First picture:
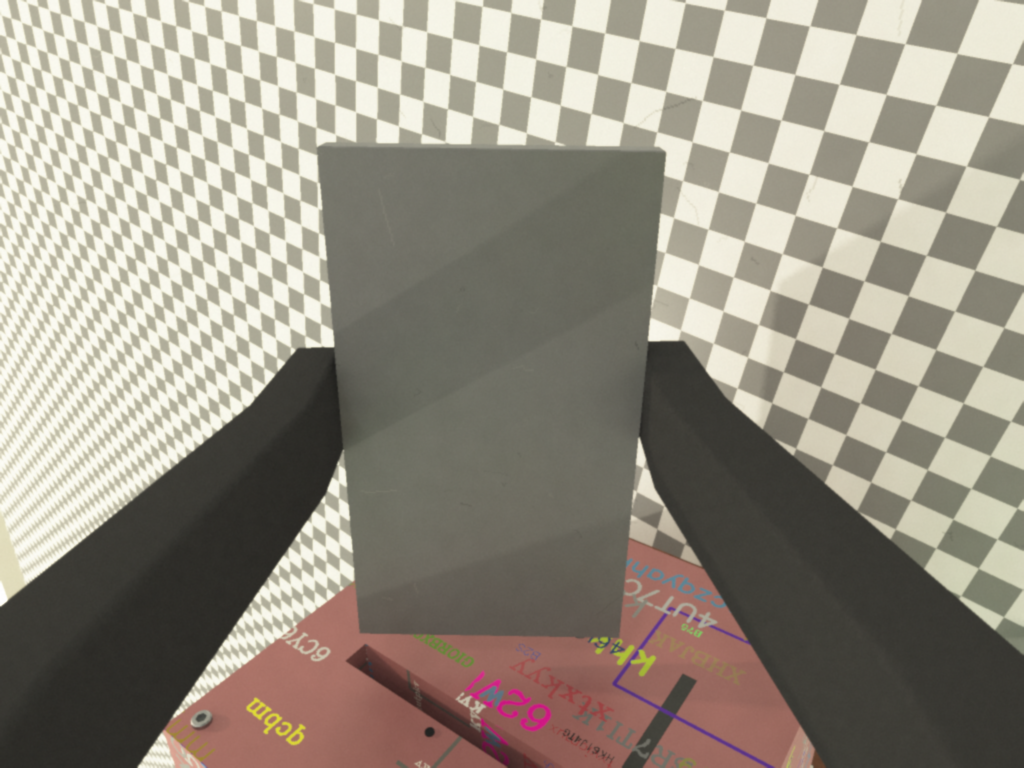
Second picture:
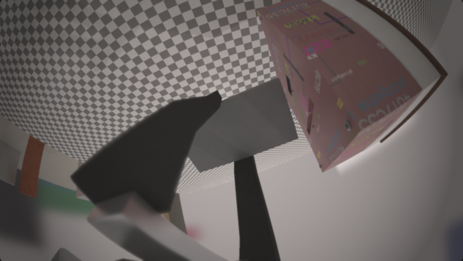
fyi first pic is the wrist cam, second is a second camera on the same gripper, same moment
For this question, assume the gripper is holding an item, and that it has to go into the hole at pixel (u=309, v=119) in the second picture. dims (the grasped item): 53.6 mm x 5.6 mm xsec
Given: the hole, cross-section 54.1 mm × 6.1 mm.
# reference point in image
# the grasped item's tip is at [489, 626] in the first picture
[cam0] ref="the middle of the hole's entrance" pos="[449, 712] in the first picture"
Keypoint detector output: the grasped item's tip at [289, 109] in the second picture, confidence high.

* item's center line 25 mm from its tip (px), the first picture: [490, 527]
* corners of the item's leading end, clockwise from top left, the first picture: [364, 615], [615, 619], [619, 638], [359, 634]
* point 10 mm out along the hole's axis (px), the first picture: [446, 676]
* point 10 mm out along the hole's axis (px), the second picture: [297, 125]
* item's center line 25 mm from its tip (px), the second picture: [260, 121]
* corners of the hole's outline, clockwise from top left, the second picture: [308, 96], [313, 104], [309, 136], [306, 130]
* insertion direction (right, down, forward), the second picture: [0.89, -0.40, -0.21]
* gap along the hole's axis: 9.8 mm
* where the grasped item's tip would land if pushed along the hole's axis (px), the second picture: [300, 104]
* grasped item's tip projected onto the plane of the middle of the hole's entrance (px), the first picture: [491, 660]

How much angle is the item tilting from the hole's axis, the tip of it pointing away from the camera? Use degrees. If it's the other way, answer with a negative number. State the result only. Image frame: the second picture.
-1.2

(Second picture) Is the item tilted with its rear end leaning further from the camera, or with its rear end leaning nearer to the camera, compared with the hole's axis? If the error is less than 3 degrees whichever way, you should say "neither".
neither

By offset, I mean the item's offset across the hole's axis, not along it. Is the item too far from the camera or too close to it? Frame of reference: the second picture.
Too far from the camera, by 7.6 mm.

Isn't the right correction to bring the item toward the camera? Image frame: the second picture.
Yes

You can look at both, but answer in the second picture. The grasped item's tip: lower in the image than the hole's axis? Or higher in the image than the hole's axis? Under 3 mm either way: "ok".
higher

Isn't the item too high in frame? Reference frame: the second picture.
Yes

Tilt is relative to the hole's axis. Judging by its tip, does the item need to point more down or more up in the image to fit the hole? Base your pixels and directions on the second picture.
up

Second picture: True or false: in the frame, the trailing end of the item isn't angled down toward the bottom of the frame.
True

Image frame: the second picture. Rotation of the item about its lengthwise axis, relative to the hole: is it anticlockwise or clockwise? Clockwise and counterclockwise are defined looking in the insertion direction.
anticlockwise
